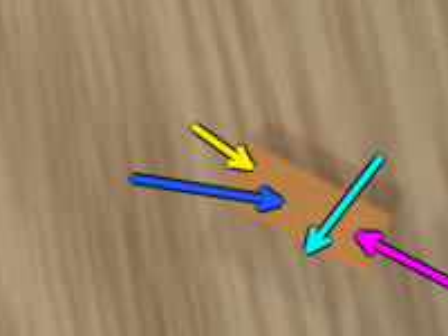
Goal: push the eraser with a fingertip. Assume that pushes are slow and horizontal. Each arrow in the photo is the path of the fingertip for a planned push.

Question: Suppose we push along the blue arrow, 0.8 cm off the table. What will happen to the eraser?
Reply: It slides along with almost no turn.
